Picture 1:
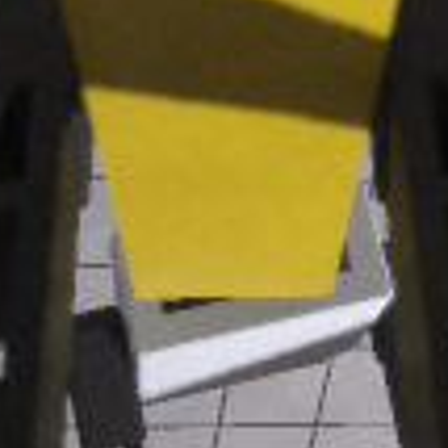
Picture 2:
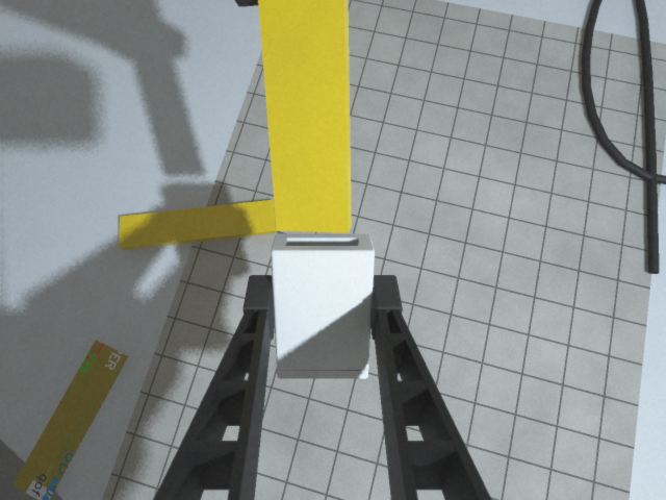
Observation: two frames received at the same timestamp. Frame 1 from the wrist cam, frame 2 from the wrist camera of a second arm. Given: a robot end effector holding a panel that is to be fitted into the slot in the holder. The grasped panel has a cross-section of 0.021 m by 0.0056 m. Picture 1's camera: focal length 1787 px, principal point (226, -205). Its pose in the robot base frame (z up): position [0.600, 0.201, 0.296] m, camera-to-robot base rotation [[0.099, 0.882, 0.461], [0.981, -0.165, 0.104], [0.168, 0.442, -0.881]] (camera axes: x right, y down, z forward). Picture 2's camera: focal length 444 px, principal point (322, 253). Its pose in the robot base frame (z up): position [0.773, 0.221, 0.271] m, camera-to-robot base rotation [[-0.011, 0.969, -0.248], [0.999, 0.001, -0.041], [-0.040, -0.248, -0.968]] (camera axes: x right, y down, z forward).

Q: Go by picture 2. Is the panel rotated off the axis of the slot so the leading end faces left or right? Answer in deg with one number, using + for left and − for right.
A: -2
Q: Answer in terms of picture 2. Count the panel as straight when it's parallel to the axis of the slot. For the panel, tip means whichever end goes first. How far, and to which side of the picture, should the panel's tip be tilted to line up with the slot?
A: 2° to the left
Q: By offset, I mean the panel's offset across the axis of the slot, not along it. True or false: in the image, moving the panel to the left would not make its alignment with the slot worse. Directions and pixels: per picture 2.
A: False
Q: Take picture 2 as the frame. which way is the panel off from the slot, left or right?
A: left
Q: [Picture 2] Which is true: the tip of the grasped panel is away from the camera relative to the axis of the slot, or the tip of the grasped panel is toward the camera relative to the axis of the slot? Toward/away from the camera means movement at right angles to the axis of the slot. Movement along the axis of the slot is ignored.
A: Toward
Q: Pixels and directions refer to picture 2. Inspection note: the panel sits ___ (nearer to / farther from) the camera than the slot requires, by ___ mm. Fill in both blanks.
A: Nearer to, 1 mm
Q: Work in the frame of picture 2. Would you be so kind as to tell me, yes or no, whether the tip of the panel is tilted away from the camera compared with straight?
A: No
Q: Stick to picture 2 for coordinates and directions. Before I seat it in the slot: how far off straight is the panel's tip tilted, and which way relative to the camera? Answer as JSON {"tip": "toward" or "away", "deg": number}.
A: {"tip": "toward", "deg": 3}
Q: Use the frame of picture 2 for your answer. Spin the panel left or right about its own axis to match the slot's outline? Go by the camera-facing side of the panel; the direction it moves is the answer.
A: Right
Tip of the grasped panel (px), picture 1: (233, 271)
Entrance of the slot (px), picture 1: (251, 264)
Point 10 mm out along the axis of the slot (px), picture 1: (256, 247)
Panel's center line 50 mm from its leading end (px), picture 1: (231, 139)
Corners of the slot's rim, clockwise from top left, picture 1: (150, 259), (338, 216), (352, 270), (162, 315)
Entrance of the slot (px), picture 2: (322, 241)
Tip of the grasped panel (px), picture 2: (314, 229)
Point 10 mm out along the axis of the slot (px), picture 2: (322, 209)
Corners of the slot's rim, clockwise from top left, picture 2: (287, 238), (358, 238), (359, 245), (285, 245)
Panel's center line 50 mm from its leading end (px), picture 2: (305, 38)
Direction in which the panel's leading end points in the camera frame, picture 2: [0.04, 0.93, 0.36]
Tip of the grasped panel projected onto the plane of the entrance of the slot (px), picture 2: (314, 243)
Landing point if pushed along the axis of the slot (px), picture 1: (231, 278)
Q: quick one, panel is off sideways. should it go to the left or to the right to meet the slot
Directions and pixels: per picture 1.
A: to the right
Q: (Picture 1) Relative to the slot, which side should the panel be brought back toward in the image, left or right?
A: Right
